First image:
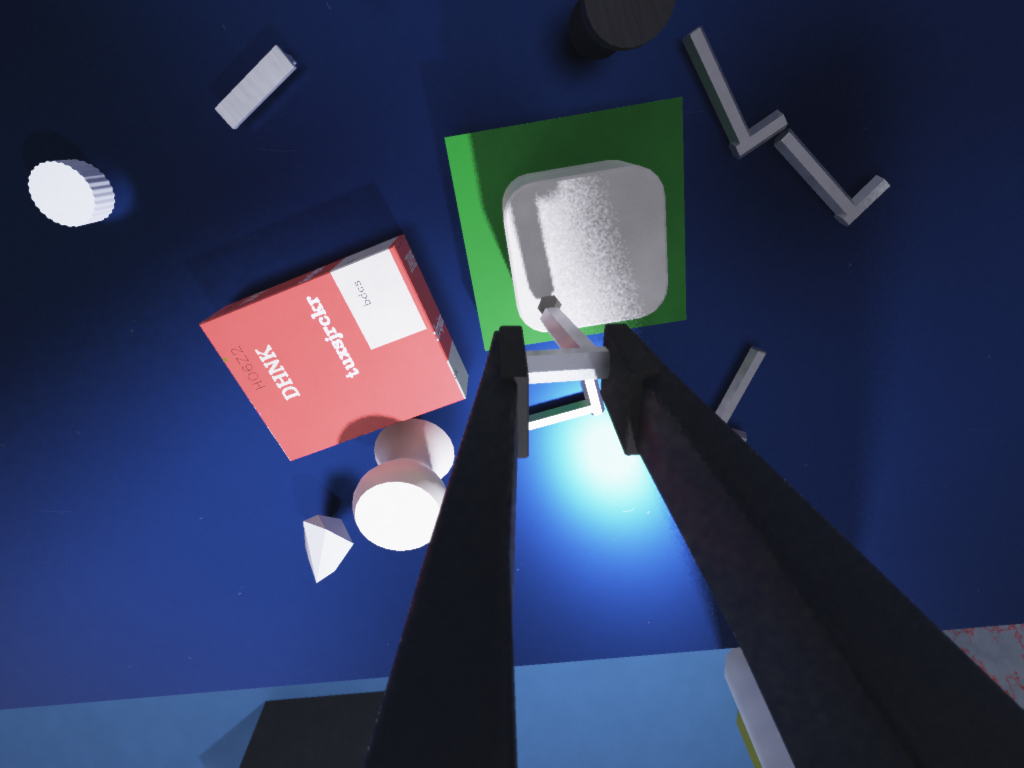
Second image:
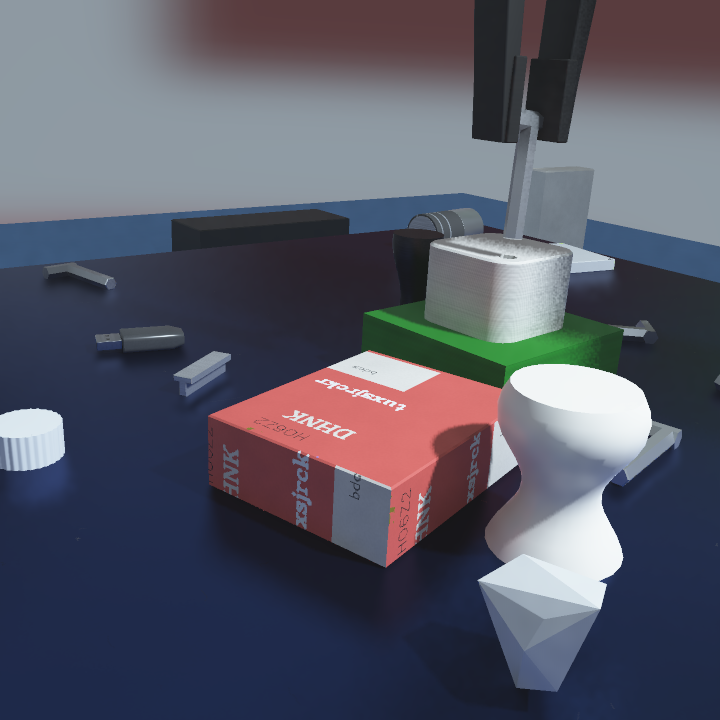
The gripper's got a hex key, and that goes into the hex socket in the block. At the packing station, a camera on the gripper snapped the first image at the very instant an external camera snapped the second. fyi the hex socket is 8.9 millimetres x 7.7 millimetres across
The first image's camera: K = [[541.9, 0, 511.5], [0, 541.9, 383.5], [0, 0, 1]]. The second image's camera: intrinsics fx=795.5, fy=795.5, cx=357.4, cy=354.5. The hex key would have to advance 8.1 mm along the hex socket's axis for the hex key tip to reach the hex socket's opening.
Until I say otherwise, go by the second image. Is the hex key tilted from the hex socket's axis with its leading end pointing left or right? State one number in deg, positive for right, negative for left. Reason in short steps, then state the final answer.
Leading end at [512, 239]
50 mm back along its center line: [529, 118]
If it were straight, that would be at [526, 117]
The difference has a component of 3.4 px right
At about 2.48 px/mm, that's 3.4 / 2.48 = 1.4 mm
Its back end leans asin(1.4 / 50) = 2° that way, so its leading end points left
Final answer: -2

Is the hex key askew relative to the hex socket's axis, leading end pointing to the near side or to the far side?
near side

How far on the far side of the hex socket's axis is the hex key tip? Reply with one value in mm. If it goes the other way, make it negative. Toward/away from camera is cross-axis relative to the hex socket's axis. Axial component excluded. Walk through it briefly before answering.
The second image: leading end at [512, 239], hex socket at [507, 256]
The first image: leading end at [551, 317], hex socket at [549, 306]
Let g be the gap along the axis, d the offset away from the second image's camera, and s the offset to the right in the second image
s ≈ 1.1 mm
In the second image it looks 7.7 mm out along the axis: 0.98 g + 0.21 d = 7.7
In the first image it looks -0.5 mm across the axis (right is positive): 0.88 d + 0.47 s = -0.5
Solving: g = 8.1 mm, d = -1.2 mm
Final answer: -1.2

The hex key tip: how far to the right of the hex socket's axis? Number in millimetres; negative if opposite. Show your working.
Leading end at [512, 239], hex socket at [507, 256]
Gap along the axis ≈ 8.1 mm
Pushed straight in, it lands at [510, 257]
Its miss has a component of 2.6 px right
Scale that way ≈ 2.35 px/mm
Offset = 2.6 / 2.35 = 1.1 mm
Final answer: 1.1

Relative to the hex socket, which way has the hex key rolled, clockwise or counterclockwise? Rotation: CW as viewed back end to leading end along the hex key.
clockwise
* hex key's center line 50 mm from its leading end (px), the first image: [591, 364]
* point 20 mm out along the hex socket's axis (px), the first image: [555, 324]
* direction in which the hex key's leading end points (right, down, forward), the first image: [-0.14, -0.35, 0.92]
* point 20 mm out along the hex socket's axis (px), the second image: [512, 210]
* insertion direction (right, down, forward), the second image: [-0.05, 0.94, 0.34]
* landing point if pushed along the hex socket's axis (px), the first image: [549, 310]
